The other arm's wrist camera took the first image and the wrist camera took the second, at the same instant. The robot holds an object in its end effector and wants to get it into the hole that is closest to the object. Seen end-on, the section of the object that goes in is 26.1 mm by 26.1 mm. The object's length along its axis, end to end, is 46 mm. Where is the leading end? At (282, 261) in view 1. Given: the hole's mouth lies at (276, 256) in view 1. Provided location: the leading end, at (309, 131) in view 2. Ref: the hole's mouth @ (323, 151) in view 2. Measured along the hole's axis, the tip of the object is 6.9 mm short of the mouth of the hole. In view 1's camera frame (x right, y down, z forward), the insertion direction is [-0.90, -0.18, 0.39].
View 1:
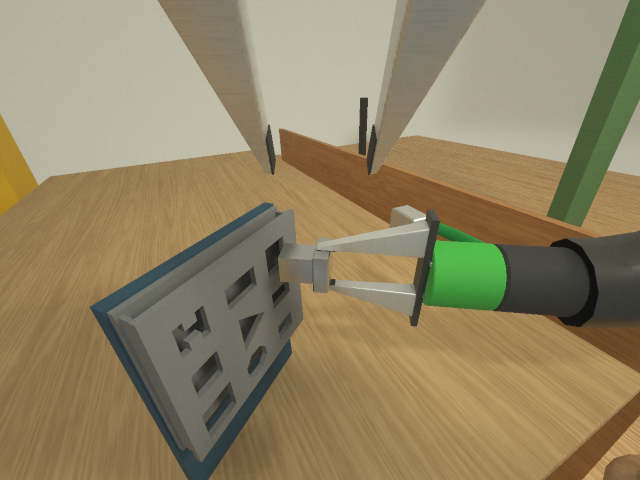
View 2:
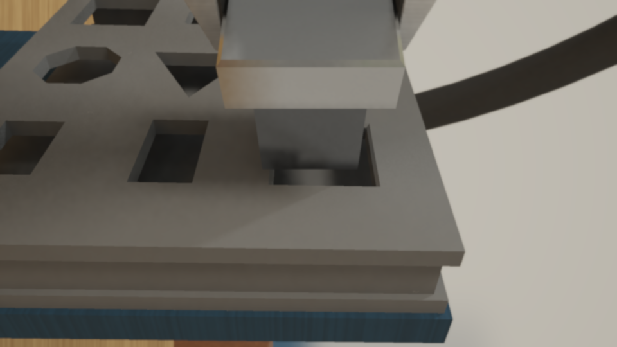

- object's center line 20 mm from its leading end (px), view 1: (303, 263)
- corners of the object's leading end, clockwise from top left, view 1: (284, 243), (286, 265), (280, 281), (277, 257)
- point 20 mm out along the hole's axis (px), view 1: (294, 260)
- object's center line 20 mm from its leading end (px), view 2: (310, 83)
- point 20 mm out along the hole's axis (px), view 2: (326, 93)
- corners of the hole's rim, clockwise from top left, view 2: (276, 123), (366, 125), (376, 184), (271, 182)
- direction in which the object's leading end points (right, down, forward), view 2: [0.00, 0.54, 0.84]
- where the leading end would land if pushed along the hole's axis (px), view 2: (309, 150)
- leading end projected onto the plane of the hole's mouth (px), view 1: (276, 260)
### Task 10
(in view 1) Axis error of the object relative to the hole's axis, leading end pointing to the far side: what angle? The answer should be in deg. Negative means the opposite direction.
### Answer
-15
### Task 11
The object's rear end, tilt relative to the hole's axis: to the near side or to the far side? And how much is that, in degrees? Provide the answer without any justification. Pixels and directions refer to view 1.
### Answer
15 degrees to the far side
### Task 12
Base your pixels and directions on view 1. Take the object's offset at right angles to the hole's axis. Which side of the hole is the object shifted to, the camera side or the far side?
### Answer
The far side, 2.0 mm.
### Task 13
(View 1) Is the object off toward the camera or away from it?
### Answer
away
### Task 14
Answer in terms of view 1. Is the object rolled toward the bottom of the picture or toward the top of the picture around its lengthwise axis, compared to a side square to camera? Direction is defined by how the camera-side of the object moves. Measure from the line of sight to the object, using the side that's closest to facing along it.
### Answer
down
